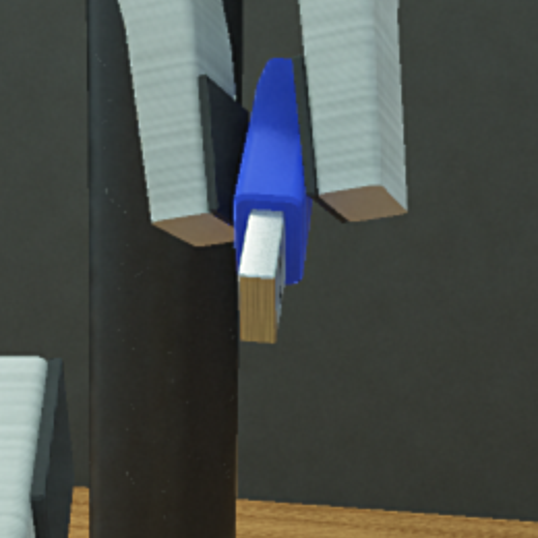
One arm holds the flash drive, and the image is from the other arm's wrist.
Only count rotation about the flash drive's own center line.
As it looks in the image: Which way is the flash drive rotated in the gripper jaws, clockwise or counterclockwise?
clockwise

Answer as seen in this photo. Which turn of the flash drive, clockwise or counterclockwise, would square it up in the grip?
counterclockwise

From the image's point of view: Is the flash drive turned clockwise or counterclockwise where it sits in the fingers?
clockwise
